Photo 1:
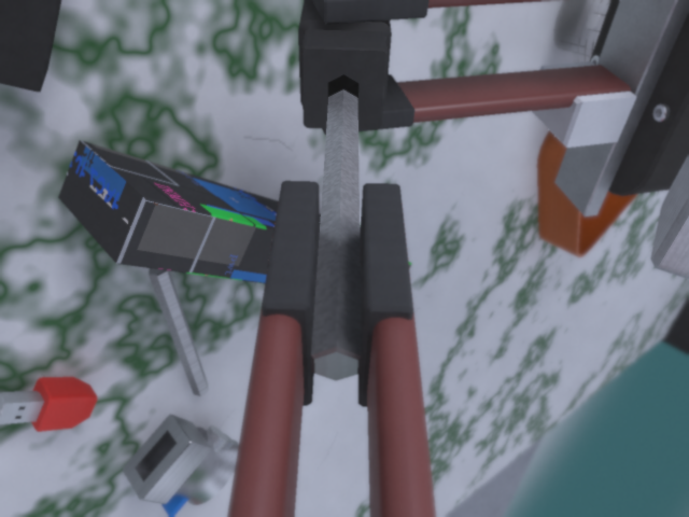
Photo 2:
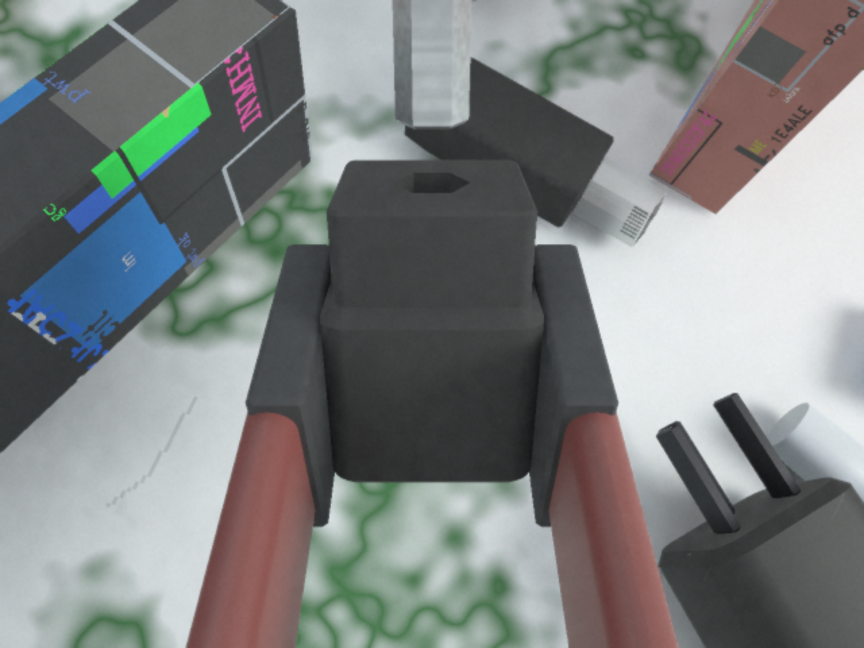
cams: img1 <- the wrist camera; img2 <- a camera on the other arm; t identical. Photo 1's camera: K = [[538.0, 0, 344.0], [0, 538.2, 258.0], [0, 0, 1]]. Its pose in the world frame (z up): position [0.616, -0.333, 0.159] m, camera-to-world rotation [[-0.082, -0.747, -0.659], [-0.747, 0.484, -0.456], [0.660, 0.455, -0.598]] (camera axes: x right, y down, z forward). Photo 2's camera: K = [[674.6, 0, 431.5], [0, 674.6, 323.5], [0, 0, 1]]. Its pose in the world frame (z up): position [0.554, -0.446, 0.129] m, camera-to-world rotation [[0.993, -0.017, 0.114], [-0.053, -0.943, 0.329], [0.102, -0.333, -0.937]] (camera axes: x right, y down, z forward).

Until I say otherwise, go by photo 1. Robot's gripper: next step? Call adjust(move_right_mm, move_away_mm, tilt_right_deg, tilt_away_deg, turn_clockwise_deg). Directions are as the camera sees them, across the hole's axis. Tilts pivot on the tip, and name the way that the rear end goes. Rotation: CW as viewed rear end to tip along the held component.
adjust(0.0, 0.0, 0, 0, 0)
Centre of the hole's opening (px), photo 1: (343, 91)
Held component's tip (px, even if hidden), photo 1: (343, 104)
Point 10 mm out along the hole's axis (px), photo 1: (342, 112)
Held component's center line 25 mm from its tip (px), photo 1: (341, 167)
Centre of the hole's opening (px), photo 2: (432, 182)
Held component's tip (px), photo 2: (432, 123)
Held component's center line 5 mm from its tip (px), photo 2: (432, 71)
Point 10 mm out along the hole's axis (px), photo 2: (432, 83)
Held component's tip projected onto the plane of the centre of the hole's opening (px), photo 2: (432, 182)
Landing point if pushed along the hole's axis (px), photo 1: (343, 91)
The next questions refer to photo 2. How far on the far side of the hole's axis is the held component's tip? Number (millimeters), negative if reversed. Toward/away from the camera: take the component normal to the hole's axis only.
0.0
